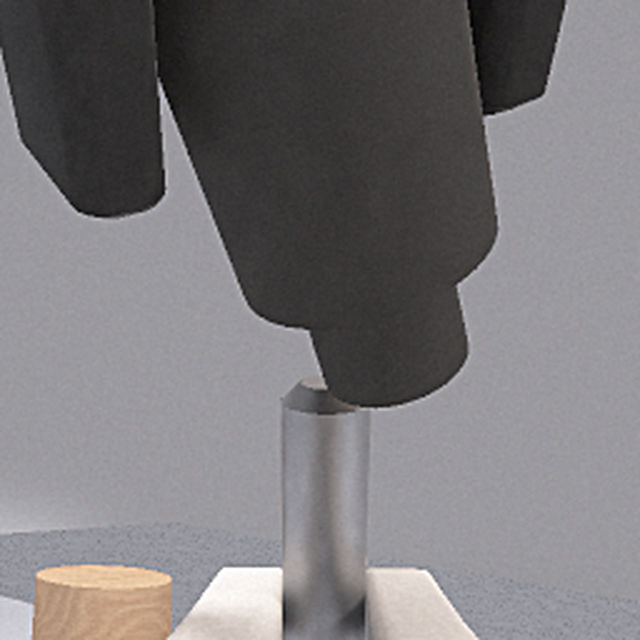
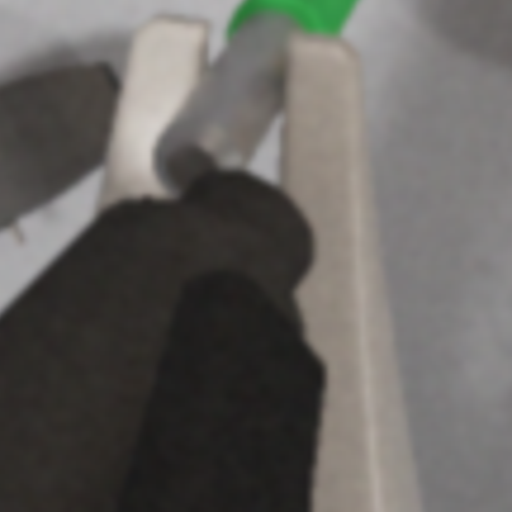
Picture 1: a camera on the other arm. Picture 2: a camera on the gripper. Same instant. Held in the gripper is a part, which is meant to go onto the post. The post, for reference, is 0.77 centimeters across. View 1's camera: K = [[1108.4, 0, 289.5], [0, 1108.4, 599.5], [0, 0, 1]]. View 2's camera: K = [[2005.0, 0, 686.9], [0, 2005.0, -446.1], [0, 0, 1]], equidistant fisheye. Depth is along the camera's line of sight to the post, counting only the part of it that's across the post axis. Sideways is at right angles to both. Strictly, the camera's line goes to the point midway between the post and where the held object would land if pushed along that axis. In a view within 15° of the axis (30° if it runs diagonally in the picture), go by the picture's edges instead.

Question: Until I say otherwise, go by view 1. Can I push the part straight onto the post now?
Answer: Not yet. Tilt the part's tail end 15.1° right and 18.4° to the far side, pivoting on its leading end. Move the part 5.7 mm left and 3.0 mm to the far side. Then slide it straight on.
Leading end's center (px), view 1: [396, 364]
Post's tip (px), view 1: [326, 381]
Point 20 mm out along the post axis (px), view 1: [329, 122]
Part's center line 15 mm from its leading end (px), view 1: [350, 190]
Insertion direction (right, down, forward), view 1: [0.00, 0.89, 0.46]
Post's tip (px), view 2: [191, 169]
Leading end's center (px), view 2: [251, 225]
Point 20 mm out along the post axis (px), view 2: [130, 263]
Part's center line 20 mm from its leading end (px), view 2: [127, 378]
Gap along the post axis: 2.3 mm
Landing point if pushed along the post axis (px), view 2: [257, 215]
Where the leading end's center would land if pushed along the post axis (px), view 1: [395, 393]
